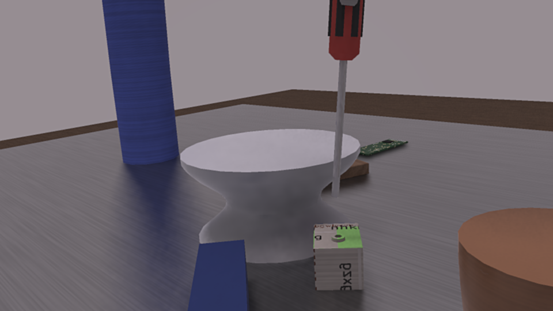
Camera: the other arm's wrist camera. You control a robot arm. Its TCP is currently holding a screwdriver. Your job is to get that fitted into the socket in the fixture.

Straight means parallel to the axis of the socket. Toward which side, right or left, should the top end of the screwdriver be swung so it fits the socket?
left
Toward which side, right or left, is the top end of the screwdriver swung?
right
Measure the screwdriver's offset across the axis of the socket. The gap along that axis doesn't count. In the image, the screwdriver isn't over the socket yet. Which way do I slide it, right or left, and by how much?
Right, 0.8 mm
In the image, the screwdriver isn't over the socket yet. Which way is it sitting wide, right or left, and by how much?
Left, 0.8 mm
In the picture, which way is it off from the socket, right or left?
left
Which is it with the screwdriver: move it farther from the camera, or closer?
Move it closer to the camera, 2.4 mm.
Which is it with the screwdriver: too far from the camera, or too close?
Too far from the camera, 2.4 mm.
